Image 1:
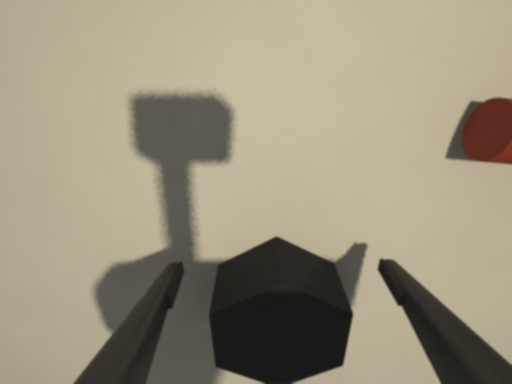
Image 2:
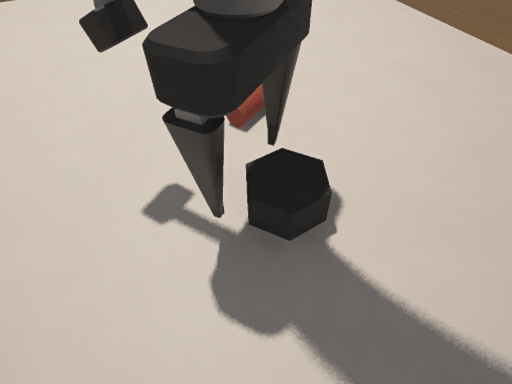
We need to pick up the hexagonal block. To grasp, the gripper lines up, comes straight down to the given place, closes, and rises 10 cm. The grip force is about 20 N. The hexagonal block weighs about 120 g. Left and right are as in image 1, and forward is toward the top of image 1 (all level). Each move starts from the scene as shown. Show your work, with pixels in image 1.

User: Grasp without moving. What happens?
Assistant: Open fingertips: (183, 266) and (378, 263)
Their height above the table: 2.1 cm
Way in: clear.
The fingers overlap it by 1.3 cm from their tips.
They only catch its edge, so the first finger pushes it aside.
Answer: A finger catches its edge, and pushes it aside.

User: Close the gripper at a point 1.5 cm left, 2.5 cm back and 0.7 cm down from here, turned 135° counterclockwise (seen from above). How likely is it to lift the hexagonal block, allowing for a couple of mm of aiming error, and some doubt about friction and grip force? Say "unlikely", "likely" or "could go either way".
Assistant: Open fingertips: (180, 243) and (305, 332)
Their height above the table: 1.4 cm
Way in: a finger hits the hexagonal block at (316, 364).
Answer: unlikely

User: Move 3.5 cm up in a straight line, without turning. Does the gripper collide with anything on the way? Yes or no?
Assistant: Path of the gripper's tip: (280, 265) to (288, 331)
Height above the table: 2.1 cm to 5.7 cm
Nothing is in the way.
Answer: No
